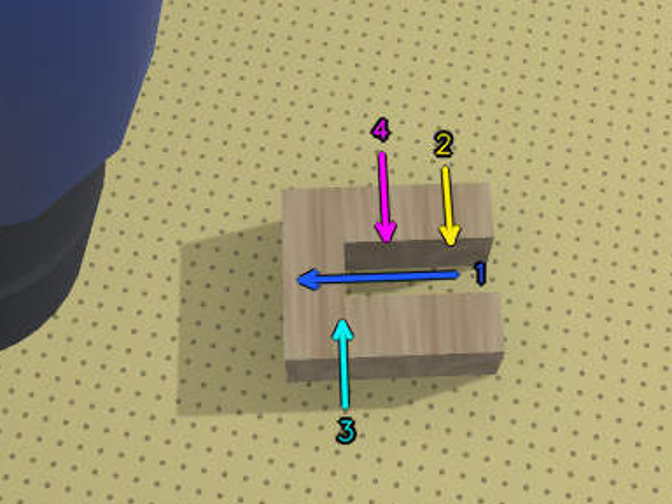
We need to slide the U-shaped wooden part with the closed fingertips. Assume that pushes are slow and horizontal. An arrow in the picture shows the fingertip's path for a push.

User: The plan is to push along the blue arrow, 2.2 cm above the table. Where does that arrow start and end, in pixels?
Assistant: From (455, 274) to (301, 280)

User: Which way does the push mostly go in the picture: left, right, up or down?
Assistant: left

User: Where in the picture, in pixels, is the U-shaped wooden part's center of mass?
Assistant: (380, 282)

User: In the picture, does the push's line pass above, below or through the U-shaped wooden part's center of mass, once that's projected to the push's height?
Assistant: Through it

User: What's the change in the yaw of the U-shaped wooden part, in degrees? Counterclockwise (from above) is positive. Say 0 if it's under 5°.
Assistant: 0
